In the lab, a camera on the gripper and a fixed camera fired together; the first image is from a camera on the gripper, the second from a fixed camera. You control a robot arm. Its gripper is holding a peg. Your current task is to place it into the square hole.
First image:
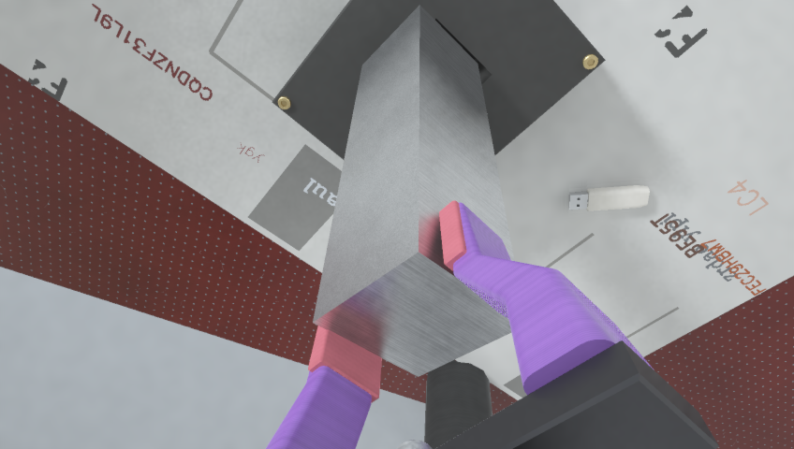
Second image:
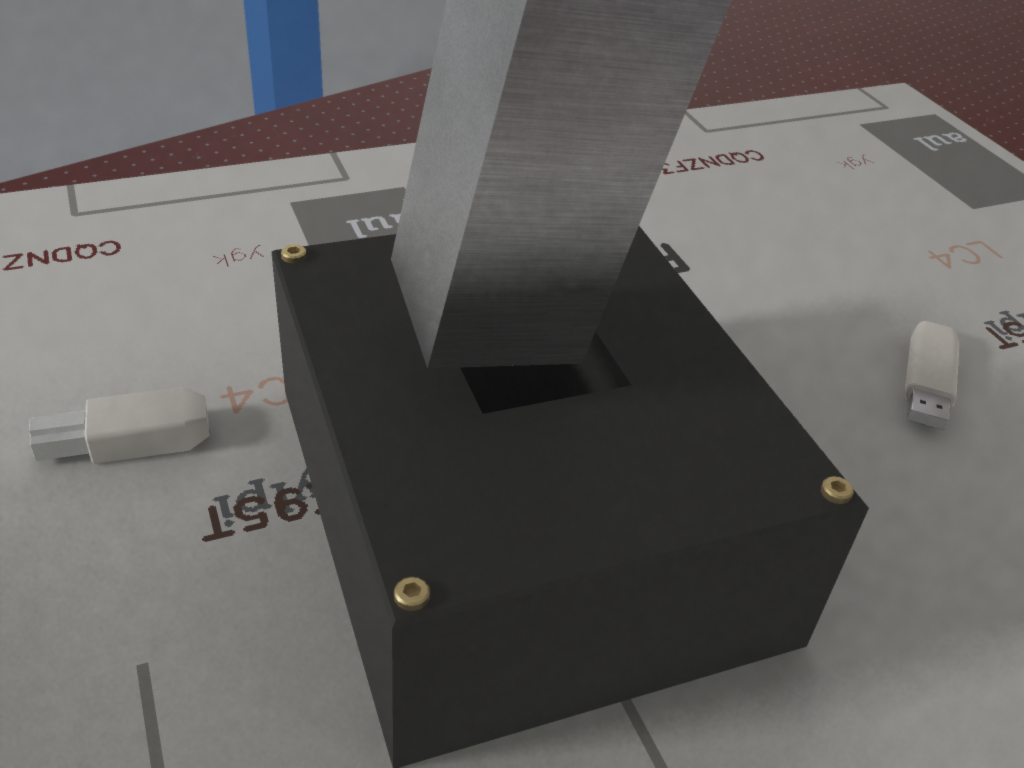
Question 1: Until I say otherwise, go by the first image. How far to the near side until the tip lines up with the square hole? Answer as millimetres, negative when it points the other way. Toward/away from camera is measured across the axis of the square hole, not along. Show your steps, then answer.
The first image: tip at x=419, y=64, square hole at x=436, y=76
The second image: tip at x=484, y=310, square hole at x=530, y=349
Let g be the gap along the axis, d the offset away from the first image's camera, and s the offset to the right in the first image
s ≈ -9.0 mm
In the first image it looks -5.3 mm out along the axis: 0.29 g + 0.96 d + 0.06 s = -5.3
In the second image it looks 8.5 mm out along the axis: 0.78 g - 0.28 d + 0.56 s = 8.5
Solving: g = 14.1 mm, d = -9.2 mm
Answer: -9.2
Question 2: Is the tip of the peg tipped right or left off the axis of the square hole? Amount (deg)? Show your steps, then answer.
Tip at x=419, y=64
50 mm back along its center line: x=419, y=121
If it were straight, that would be at x=414, y=100
The difference has a component of 6.6 px right
At about 2.53 px/mm, that's 6.6 / 2.53 = 2.6 mm
Its back end leans asin(2.6 / 50) = 3° that way, so its tip points left
Answer: left, 3 degrees
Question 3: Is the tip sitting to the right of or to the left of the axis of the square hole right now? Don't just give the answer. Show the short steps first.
Tip at x=419, y=64, square hole at x=436, y=76
Gap along the axis ≈ 14.0 mm
Pushed straight in, it lands at x=420, y=56
Its miss has a component of 17.8 px left
Scale that way ≈ 1.98 px/mm
Offset = 17.8 / 1.98 = 9.0 mm
Answer: left
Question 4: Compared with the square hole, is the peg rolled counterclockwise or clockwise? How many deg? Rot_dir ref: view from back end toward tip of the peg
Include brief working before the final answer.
Across its tip, its midline runs from x=389, y=36 to x=447, y=90
Matched to the square hole, that would run from x=388, y=37 to x=448, y=89
So it's rolled about 2° clockwise
Answer: clockwise, 2 degrees
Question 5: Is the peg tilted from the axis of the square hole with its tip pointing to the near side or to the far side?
near side
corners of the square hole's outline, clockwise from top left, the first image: x=436, y=18, x=492, y=74, x=437, y=127, x=382, y=78
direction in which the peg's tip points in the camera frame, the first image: [0.04, -0.70, 0.72]
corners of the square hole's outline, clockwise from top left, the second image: x=435, y=316, x=571, y=294, x=631, y=385, x=482, y=414
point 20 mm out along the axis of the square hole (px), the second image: x=537, y=286
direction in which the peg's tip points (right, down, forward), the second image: [-0.25, 0.70, 0.67]
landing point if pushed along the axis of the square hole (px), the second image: x=481, y=354
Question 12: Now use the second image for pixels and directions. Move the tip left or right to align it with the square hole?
right
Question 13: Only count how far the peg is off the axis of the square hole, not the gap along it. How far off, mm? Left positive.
12.4 mm
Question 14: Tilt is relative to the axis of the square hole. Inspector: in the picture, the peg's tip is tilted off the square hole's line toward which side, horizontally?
Left
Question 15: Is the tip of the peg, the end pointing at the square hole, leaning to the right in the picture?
No
